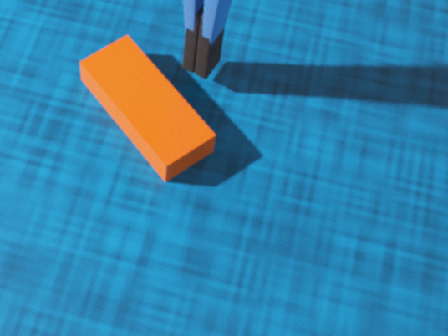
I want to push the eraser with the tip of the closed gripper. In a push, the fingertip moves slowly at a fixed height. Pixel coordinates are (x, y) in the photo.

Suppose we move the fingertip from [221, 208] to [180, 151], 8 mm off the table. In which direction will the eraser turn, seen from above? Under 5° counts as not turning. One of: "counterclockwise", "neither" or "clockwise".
neither
